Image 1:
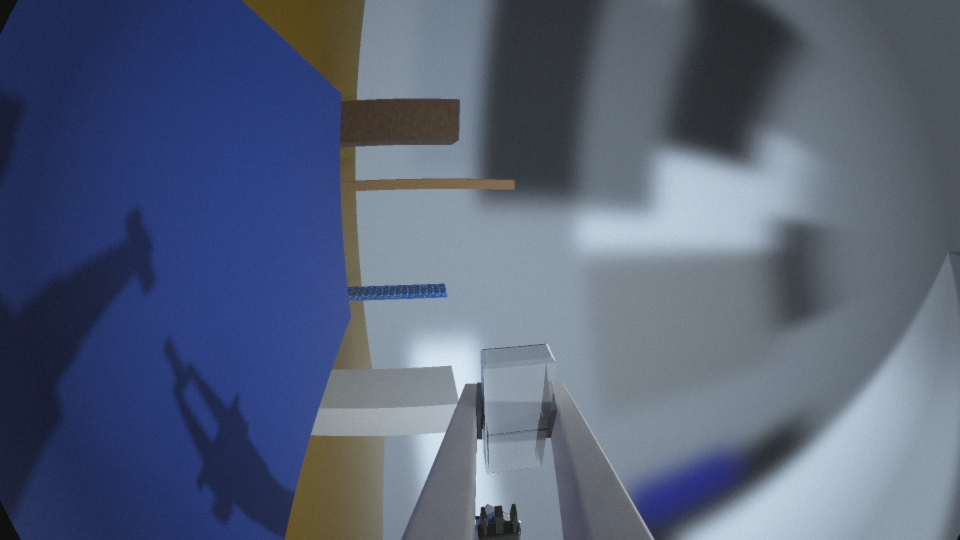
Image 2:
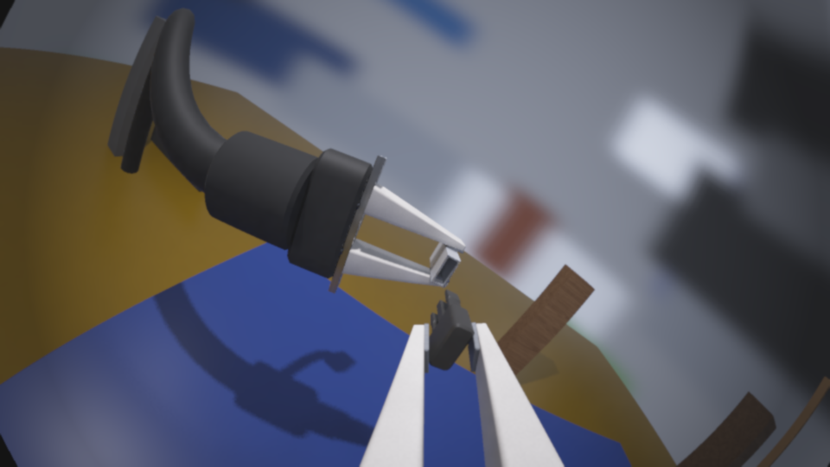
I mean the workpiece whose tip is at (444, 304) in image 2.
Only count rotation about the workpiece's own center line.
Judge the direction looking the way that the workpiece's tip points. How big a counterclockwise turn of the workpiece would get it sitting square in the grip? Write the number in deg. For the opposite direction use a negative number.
+29
